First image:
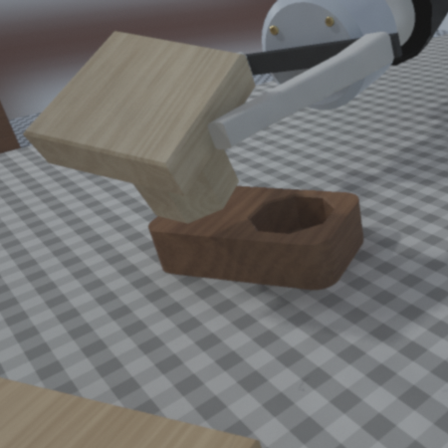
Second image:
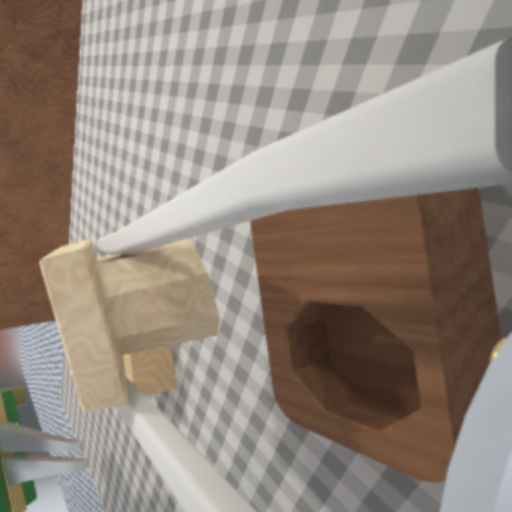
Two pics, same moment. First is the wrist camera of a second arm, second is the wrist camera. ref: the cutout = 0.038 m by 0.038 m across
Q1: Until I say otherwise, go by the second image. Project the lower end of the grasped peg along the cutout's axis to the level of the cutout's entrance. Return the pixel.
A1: (254, 275)
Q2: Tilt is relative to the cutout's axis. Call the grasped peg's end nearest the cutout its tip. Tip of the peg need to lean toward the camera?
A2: No
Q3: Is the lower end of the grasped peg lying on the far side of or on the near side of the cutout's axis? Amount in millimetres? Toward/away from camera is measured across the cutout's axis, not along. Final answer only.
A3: 20.2 mm to the far side
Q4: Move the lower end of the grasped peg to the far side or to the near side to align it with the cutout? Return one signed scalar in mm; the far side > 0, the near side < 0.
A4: -20.2
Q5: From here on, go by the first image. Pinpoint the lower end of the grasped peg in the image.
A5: (193, 185)
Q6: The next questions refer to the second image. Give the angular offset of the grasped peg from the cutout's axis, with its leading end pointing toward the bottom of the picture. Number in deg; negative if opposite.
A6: -1
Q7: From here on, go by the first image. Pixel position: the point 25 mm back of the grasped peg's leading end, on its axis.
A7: (170, 146)
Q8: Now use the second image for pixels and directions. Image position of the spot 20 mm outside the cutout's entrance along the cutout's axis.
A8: (292, 374)
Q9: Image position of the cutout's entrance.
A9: (341, 362)
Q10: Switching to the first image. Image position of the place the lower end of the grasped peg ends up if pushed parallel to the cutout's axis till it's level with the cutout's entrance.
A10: (208, 238)
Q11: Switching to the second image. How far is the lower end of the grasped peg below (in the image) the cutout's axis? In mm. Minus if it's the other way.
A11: -35.2
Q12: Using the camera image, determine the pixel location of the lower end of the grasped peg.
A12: (199, 284)
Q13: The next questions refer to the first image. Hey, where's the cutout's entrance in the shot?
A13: (292, 212)
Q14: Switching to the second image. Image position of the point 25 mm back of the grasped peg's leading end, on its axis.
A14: (135, 299)
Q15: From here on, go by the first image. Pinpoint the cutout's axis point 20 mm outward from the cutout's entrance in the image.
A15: (284, 174)
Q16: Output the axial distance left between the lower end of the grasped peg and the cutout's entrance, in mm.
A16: 26.1
